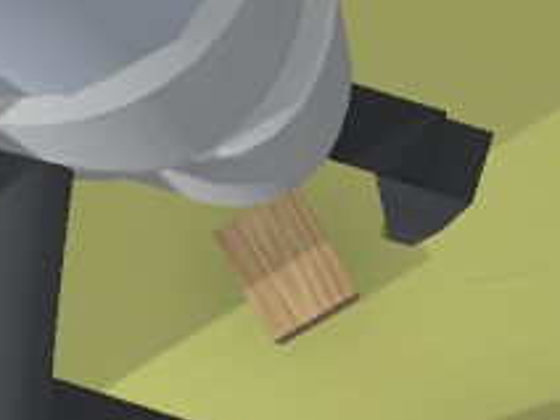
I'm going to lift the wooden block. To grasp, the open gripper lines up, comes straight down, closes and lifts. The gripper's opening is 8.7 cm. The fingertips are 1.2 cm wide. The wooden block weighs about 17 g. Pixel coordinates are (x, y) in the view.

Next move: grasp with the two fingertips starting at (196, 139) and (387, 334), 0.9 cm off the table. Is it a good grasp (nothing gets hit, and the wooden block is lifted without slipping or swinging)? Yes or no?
Yes
